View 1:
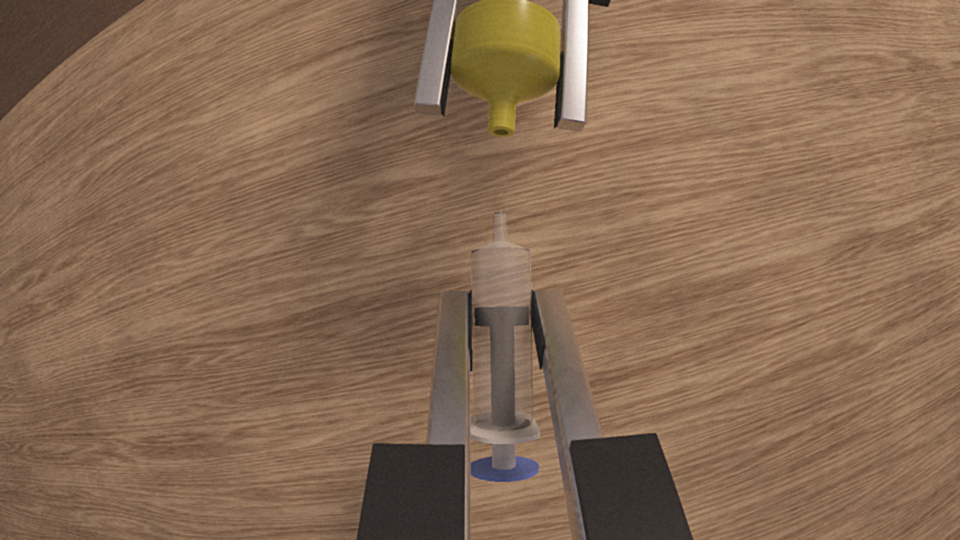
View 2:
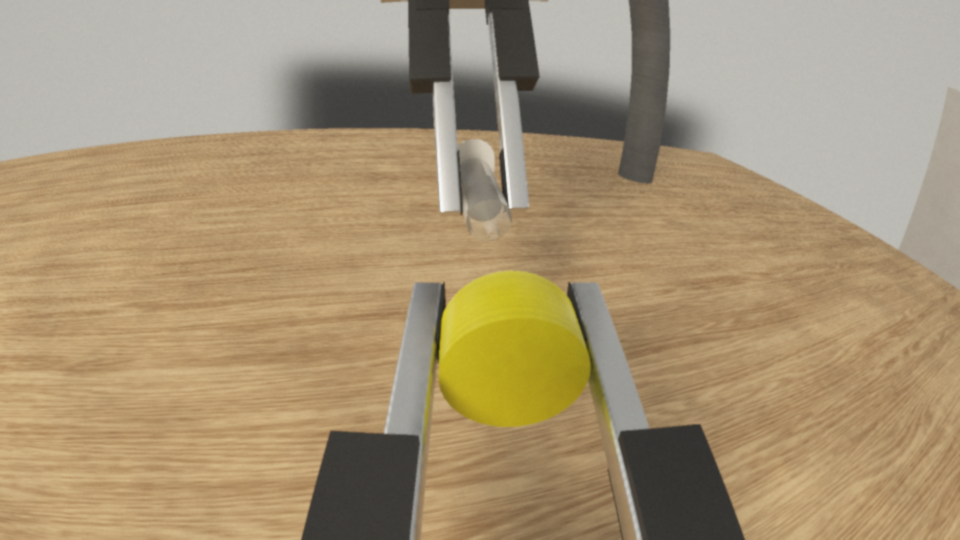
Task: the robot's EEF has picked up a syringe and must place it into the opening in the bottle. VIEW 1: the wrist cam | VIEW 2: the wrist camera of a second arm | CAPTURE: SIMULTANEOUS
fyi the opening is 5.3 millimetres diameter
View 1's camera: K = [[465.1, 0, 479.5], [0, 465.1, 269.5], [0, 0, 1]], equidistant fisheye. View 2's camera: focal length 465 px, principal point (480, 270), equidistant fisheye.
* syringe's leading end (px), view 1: (499, 212)
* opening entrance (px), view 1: (501, 132)
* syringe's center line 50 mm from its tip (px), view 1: (502, 364)
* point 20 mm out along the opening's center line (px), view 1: (497, 185)
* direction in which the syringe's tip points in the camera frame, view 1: [-0.02, -1.00, 0.10]
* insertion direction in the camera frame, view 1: [0.07, -0.99, 0.10]
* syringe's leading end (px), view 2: (493, 235)
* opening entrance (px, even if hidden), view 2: (502, 284)
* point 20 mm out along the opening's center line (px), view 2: (498, 256)
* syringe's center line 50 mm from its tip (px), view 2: (478, 189)
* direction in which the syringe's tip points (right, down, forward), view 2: [0.12, 0.52, -0.85]
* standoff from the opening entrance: 30.5 mm
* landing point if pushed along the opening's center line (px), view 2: (499, 276)
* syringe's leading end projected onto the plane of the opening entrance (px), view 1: (505, 128)

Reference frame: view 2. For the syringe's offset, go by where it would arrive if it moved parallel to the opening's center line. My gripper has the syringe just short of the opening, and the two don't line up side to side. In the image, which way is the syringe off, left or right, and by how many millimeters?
Left, 0.8 mm

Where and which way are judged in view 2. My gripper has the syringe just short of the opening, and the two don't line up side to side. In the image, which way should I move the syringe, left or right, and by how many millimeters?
Right, 0.8 mm

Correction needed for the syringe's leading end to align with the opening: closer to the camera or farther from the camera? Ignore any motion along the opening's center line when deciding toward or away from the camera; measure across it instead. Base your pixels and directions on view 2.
farther

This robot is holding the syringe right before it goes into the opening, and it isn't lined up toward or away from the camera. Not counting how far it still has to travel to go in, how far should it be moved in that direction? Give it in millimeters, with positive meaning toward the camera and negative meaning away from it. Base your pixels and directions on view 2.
-3.8 mm

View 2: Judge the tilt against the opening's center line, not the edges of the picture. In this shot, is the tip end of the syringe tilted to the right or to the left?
It's tilted to the right.

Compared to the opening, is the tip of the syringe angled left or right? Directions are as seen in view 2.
Right.

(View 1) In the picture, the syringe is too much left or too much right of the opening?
Too much right
